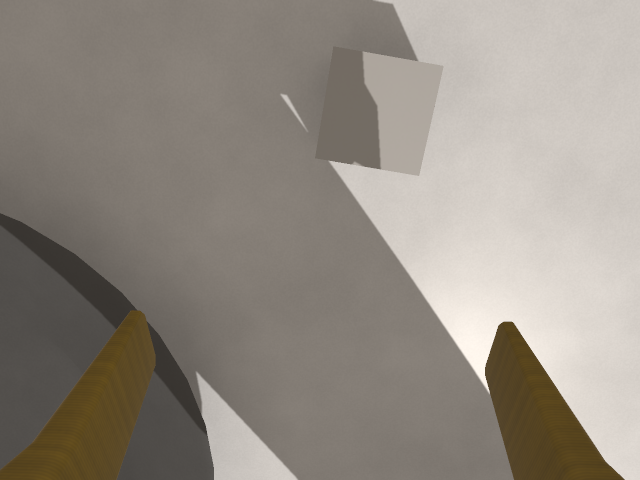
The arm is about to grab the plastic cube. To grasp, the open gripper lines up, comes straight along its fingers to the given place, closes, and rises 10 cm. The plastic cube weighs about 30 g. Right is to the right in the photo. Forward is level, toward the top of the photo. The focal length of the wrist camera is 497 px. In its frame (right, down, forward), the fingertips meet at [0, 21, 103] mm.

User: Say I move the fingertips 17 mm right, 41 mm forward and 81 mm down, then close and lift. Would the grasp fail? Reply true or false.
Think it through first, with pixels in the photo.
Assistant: Open fingertips: [268, 118] and [476, 124]
Their height above the table: 8 mm
Way in: clear.
The fingers overlap it by 27 mm from their tips.
Width at the pads: 33 mm
Once gripped, the pads press on it head-on.
Weight: about 30 g
Center of mass: [372, 111]
The pads can hold that.
Answer: false
